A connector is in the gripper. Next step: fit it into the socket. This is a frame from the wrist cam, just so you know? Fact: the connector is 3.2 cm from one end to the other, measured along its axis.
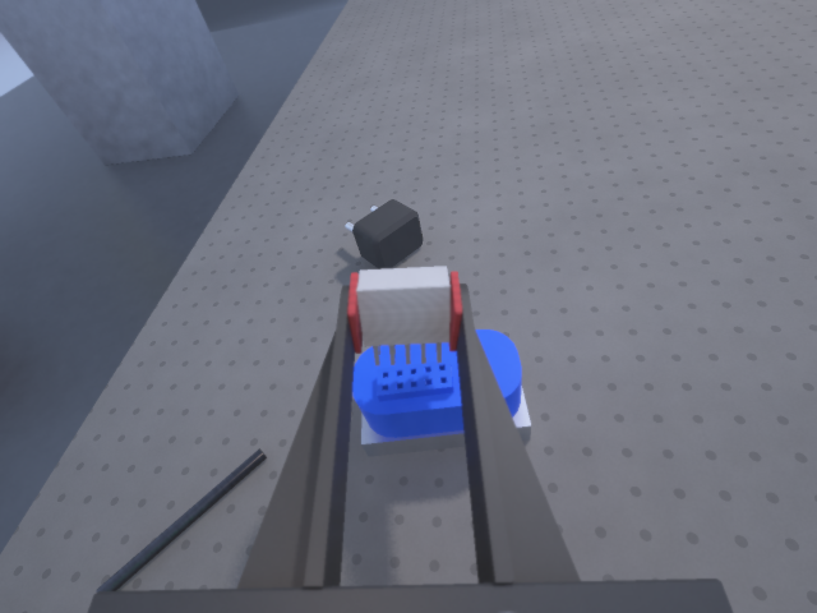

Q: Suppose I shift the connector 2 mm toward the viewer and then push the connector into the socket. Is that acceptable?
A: No. Swing the connector's tail end 10° to the left and 11° toward the viewer, pivoting on its lower end. Then make that move, and slide it straight in.

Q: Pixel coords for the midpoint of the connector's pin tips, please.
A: (408, 357)

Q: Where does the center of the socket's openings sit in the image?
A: (413, 377)

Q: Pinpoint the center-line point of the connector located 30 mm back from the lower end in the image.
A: (403, 282)

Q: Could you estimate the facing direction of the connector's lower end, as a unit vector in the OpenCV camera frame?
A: [0.05, 0.81, 0.59]

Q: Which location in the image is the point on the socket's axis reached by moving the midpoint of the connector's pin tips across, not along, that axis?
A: (408, 362)

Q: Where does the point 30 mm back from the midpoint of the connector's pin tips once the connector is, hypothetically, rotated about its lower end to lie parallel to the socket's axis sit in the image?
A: (389, 298)

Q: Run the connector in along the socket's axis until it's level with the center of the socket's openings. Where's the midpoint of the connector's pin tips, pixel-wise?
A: (413, 372)
